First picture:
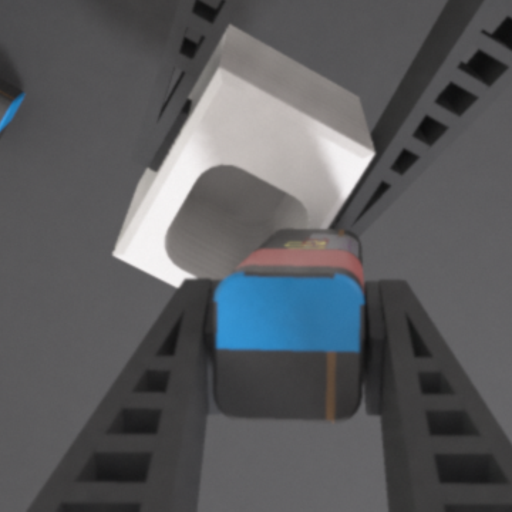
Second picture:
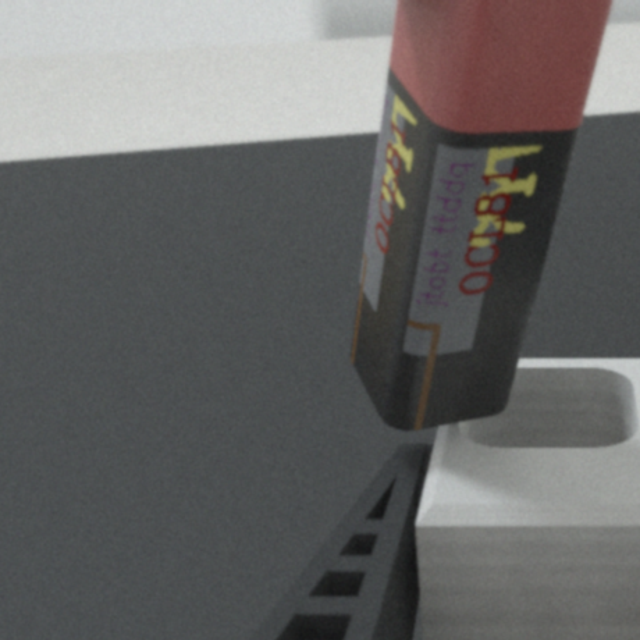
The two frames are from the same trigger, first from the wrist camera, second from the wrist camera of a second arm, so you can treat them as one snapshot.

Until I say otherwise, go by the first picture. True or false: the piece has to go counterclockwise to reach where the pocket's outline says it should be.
False.

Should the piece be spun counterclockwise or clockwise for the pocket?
Clockwise

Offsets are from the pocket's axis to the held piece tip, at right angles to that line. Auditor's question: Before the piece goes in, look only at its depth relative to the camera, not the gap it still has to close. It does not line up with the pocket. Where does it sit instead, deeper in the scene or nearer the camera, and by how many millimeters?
Deeper in the scene, 8.6 mm

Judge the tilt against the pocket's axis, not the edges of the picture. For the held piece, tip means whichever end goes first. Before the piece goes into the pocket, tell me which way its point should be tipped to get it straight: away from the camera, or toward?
Toward

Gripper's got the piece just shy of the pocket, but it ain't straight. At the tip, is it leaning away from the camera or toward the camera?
Away

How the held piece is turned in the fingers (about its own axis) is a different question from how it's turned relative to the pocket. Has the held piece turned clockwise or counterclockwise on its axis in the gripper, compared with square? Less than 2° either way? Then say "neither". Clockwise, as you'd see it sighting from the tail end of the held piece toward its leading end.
neither
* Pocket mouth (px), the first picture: (236, 233)
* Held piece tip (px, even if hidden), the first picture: (314, 276)
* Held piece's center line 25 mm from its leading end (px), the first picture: (309, 290)
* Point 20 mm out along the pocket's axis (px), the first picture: (233, 269)
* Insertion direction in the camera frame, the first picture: [-0.04, -0.33, 0.94]
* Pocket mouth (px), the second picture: (549, 404)
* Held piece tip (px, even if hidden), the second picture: (428, 380)
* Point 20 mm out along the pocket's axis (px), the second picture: (549, 292)
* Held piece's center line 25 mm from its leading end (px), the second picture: (452, 255)
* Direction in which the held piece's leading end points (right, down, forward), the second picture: [-0.22, 0.77, 0.59]
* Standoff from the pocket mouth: 5.0 mm
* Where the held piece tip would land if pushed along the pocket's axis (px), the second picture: (430, 408)
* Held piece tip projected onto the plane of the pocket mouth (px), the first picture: (313, 267)

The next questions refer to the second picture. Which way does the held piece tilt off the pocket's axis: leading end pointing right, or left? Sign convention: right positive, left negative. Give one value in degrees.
-11.8

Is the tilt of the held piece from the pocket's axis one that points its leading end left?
Yes
